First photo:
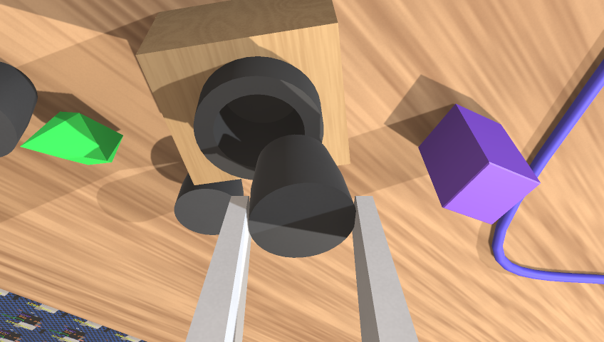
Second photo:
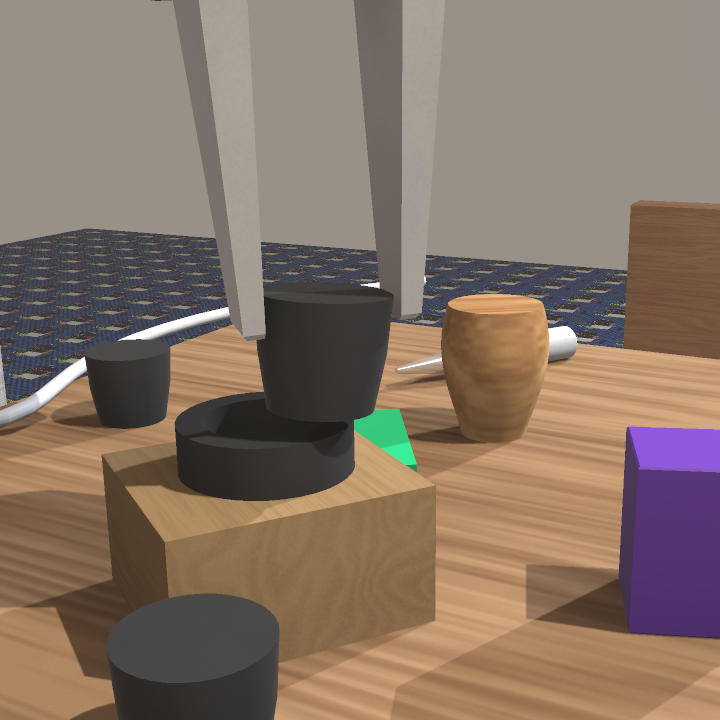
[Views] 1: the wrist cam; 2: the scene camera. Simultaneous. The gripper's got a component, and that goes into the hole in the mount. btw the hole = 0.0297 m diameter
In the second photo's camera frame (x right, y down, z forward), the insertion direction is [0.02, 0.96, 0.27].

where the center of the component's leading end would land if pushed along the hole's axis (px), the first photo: (293, 156)
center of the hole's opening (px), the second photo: (264, 417)
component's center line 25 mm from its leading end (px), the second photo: (323, 299)
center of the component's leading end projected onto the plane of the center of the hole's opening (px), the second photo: (321, 425)
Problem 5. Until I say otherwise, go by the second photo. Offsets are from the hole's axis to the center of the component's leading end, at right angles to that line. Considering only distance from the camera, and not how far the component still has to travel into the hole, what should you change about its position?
Move it farther from the camera
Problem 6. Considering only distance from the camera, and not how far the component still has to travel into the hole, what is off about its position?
It is too close to the camera
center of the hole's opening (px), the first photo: (259, 133)
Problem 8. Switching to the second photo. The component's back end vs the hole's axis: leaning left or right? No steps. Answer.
right
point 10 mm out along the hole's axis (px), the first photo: (258, 153)
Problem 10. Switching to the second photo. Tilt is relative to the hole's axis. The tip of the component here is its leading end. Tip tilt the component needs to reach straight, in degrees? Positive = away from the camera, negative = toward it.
+3°
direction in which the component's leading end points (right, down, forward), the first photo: [-0.11, -0.64, 0.76]
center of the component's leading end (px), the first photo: (293, 164)
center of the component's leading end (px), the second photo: (320, 407)
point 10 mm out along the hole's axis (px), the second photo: (263, 377)
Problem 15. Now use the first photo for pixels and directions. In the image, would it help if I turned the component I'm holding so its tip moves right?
Yes
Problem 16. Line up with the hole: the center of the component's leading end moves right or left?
left
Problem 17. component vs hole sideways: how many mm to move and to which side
11 mm, left
